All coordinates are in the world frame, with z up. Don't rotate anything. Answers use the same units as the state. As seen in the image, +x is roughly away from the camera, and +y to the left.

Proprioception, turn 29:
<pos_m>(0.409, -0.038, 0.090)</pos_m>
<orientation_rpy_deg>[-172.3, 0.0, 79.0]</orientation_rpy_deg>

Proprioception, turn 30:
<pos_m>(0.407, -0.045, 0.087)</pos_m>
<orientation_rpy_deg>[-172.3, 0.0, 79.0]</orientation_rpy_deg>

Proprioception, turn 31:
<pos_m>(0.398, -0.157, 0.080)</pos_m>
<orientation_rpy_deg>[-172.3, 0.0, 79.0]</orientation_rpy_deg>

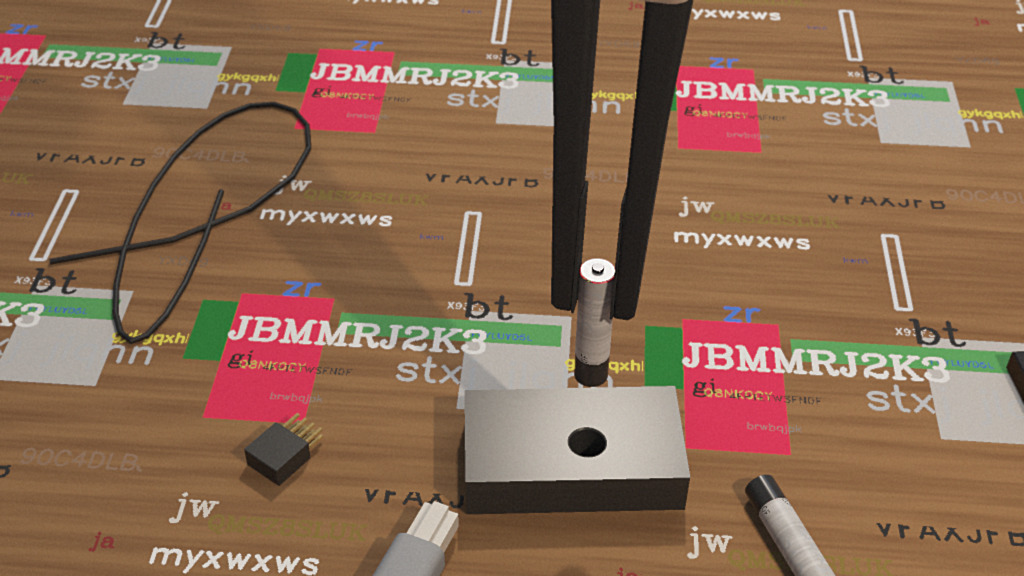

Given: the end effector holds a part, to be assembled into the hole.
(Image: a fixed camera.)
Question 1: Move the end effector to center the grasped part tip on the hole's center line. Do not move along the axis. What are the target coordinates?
(0.398, -0.157, 0.080)
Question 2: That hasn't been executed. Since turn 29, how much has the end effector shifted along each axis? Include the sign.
(-0.011, -0.119, -0.010)
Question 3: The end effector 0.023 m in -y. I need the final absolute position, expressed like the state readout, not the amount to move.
(0.398, -0.180, 0.080)
